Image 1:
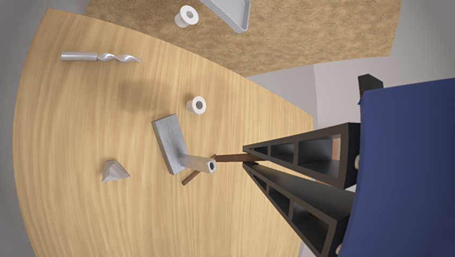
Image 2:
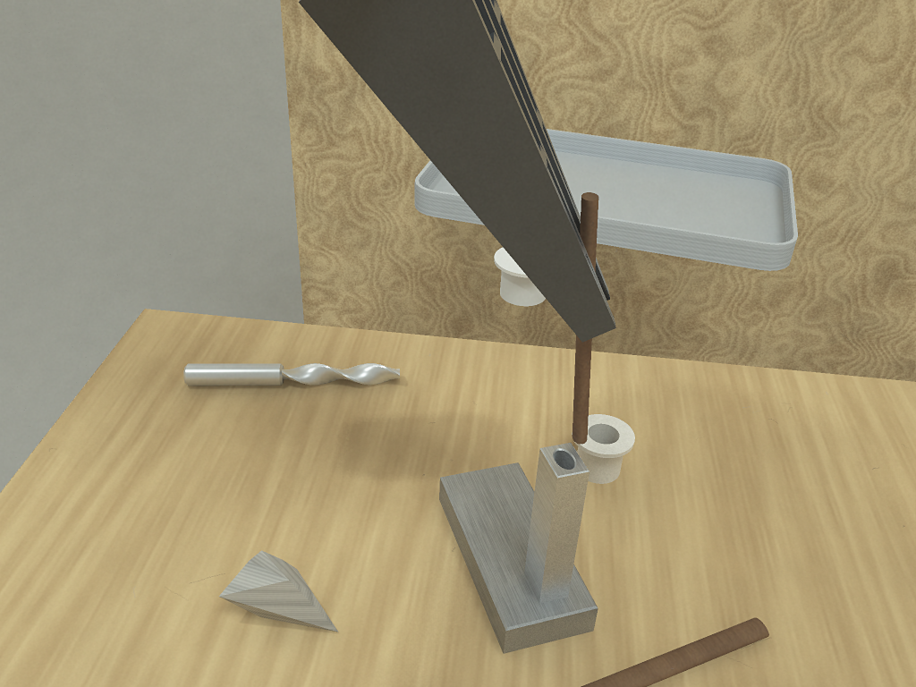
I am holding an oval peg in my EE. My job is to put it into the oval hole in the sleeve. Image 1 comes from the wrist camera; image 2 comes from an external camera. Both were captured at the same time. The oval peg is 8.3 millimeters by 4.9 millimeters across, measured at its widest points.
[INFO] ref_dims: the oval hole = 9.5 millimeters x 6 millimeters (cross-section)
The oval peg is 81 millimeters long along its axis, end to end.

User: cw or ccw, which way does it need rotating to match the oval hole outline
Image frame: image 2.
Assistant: ccw
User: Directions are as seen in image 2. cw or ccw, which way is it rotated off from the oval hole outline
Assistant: cw
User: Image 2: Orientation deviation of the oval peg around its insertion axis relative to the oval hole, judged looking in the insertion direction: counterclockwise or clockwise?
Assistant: clockwise
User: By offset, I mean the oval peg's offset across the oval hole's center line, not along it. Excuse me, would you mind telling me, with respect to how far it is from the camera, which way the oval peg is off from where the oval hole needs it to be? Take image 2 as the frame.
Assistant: Too far from the camera
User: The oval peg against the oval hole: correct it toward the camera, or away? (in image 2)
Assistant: toward the camera
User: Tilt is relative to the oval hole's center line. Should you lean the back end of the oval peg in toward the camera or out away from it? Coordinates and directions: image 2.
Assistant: toward
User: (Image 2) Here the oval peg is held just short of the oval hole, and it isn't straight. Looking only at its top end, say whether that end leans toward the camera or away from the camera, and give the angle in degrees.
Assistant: Away from the camera, 7°
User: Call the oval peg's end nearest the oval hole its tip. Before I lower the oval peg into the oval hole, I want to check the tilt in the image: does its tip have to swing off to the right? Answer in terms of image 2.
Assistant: No
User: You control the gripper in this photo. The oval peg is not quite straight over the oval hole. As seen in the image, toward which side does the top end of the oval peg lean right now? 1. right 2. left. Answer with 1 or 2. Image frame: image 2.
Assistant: 2
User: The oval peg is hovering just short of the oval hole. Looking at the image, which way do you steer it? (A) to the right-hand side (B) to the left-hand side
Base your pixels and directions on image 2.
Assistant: B
